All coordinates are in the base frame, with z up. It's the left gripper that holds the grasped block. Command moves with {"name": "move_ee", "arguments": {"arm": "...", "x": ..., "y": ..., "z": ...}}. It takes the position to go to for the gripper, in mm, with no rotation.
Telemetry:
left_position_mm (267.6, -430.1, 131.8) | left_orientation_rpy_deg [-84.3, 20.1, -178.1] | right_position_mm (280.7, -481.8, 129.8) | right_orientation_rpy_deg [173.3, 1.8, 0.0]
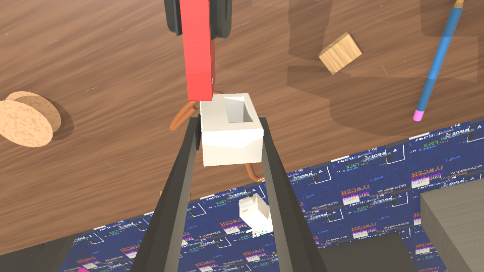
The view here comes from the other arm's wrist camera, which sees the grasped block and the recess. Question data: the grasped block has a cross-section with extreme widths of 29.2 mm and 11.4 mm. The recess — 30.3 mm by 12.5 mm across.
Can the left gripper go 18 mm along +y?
{"name": "move_ee", "arguments": {"arm": "left", "x": 267.6, "y": -412.1, "z": 131.8}}
